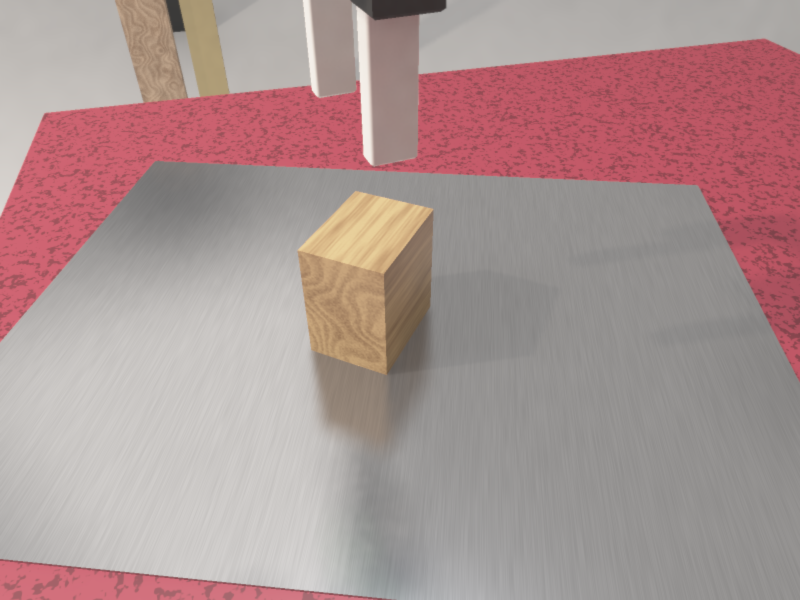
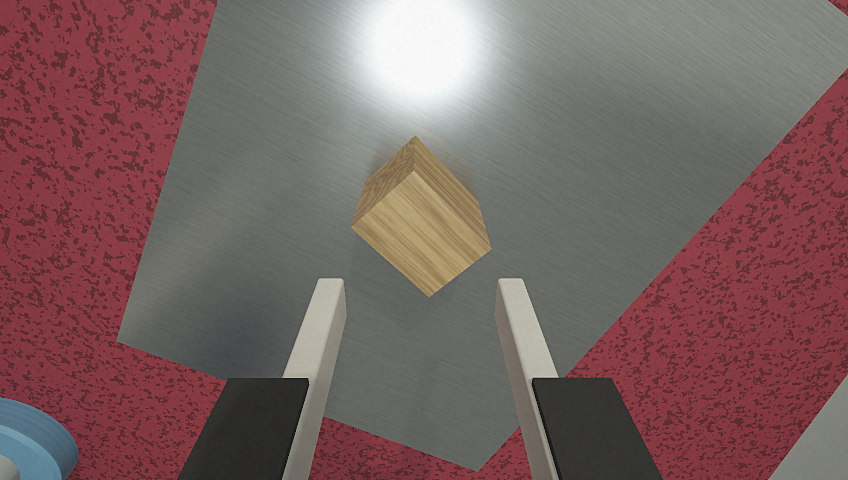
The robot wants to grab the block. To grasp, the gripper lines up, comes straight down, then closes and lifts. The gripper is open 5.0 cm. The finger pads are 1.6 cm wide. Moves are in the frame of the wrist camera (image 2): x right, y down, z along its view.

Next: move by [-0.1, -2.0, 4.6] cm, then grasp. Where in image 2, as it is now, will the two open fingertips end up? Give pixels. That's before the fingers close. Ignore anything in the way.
[362, 237] and [477, 237]

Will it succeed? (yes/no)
no
